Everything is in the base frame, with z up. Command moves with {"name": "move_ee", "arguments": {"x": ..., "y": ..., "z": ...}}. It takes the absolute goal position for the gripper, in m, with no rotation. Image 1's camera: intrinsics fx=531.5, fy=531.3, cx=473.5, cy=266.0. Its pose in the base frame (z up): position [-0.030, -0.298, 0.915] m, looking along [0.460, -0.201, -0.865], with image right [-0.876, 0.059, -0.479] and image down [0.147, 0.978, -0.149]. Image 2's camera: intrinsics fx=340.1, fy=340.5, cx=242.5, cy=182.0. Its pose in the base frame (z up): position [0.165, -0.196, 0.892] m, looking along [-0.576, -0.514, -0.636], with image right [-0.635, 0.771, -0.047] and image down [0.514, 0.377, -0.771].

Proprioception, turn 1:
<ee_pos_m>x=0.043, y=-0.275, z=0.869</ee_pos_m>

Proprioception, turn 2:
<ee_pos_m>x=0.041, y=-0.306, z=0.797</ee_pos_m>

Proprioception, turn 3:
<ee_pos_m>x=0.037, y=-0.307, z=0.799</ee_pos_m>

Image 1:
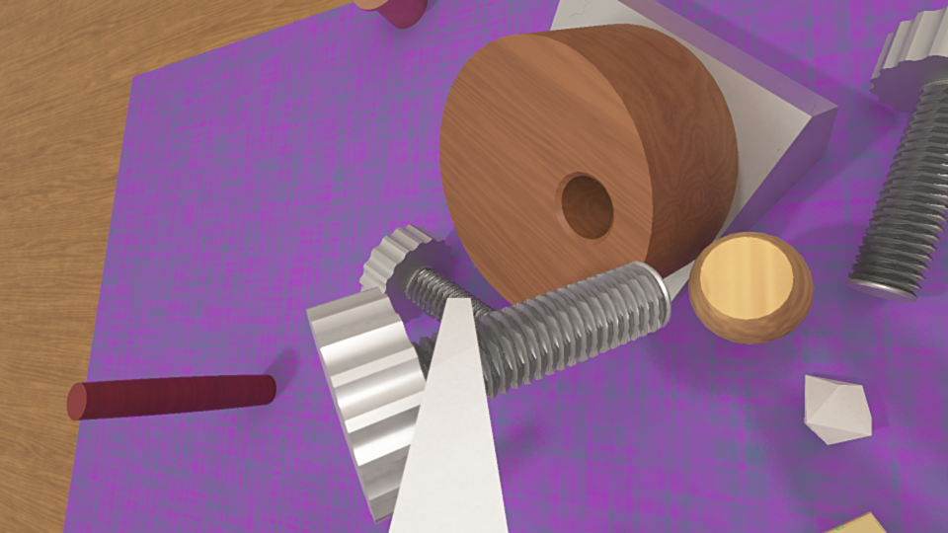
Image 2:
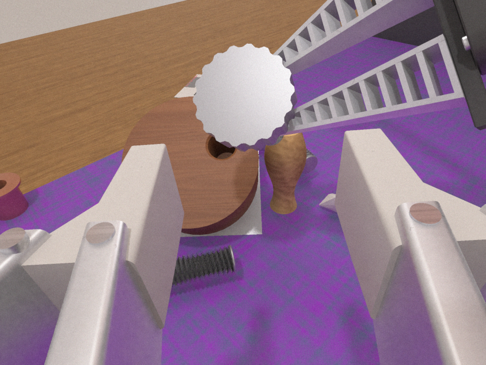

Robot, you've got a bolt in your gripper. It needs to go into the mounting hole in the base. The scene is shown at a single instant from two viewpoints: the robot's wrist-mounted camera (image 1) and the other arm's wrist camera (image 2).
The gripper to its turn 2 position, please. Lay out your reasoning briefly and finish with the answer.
Now at x=0.037, y=-0.307, z=0.799
Move by x=0.004, y=0.001, z=-0.002
x: 0.037 + 0.004 = 0.041
y: -0.307 + 0.001 = -0.306
z: 0.799 - 0.002 = 0.797
Final answer: {"name": "move_ee", "arguments": {"x": 0.041, "y": -0.306, "z": 0.797}}
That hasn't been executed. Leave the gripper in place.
{"name": "move_ee", "arguments": {"x": 0.037, "y": -0.307, "z": 0.799}}
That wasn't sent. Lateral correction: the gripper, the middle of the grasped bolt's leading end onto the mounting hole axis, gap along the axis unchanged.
{"name": "move_ee", "arguments": {"x": 0.062, "y": -0.333, "z": 0.797}}
